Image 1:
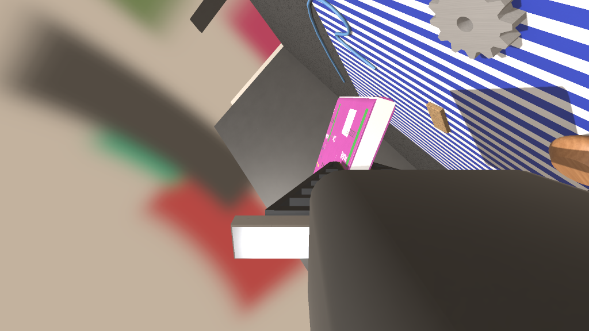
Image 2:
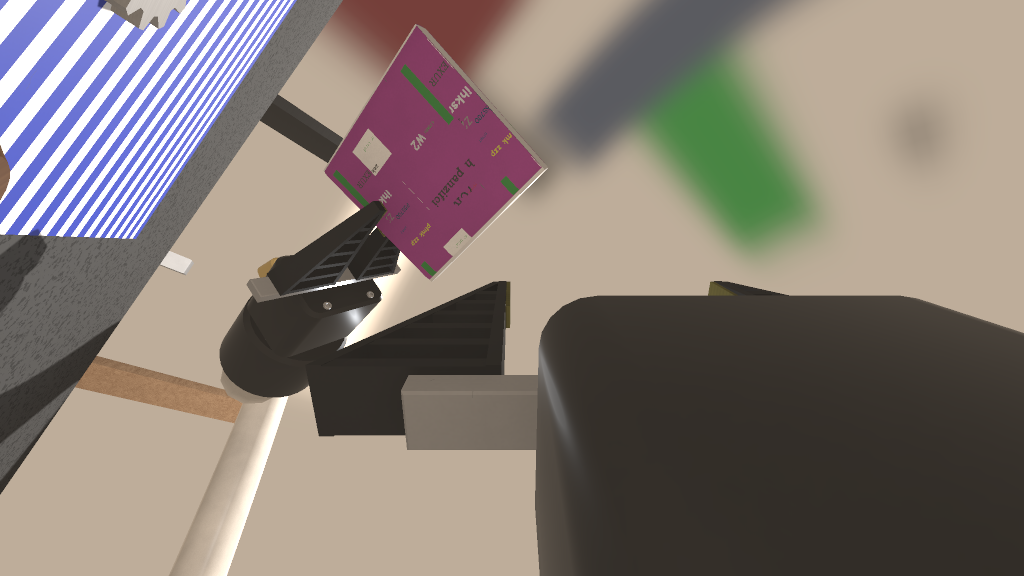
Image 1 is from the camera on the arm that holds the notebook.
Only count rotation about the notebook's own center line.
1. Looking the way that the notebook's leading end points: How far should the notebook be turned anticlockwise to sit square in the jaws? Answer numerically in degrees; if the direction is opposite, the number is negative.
16
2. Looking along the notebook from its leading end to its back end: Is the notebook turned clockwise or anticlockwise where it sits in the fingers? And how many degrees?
16 degrees anticlockwise
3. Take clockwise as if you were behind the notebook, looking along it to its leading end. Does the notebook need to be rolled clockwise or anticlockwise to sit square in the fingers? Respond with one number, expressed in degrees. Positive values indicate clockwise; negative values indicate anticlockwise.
-16
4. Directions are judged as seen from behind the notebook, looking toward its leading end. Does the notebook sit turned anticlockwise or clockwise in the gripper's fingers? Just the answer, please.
Clockwise
